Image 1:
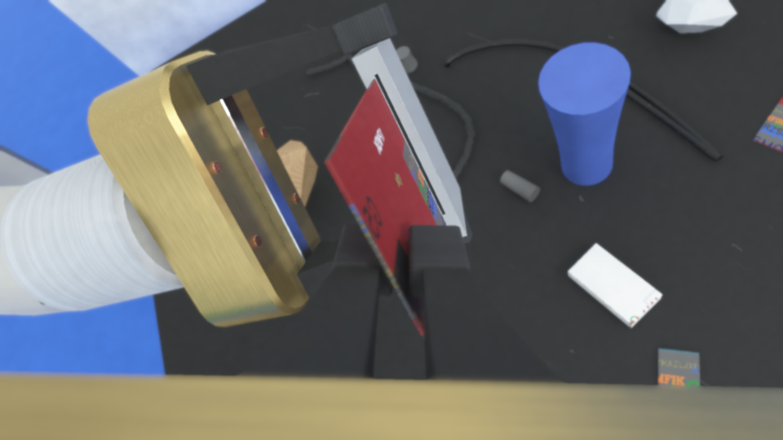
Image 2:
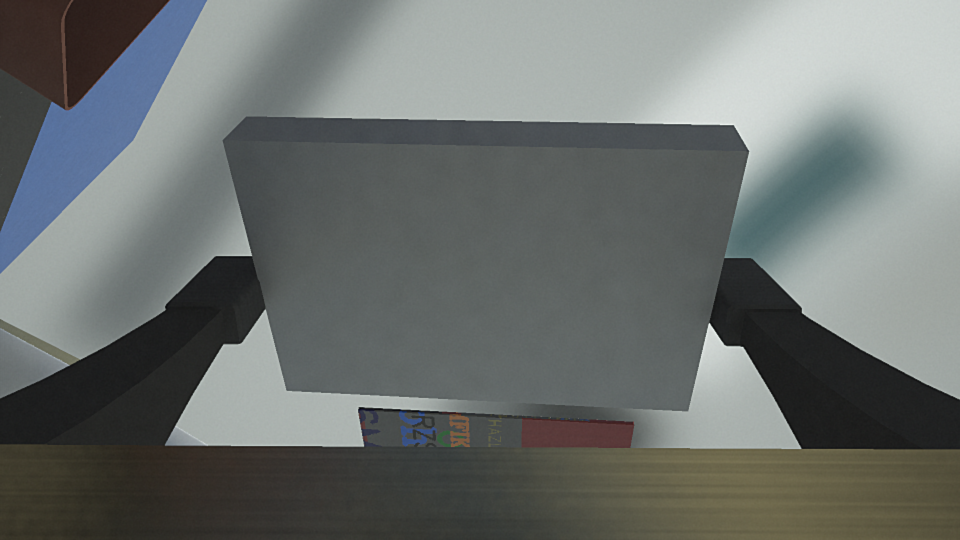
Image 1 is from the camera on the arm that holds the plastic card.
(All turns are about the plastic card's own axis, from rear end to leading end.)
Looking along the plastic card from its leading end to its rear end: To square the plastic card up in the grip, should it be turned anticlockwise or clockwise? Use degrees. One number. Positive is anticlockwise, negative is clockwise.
27
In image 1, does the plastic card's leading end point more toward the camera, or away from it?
Away
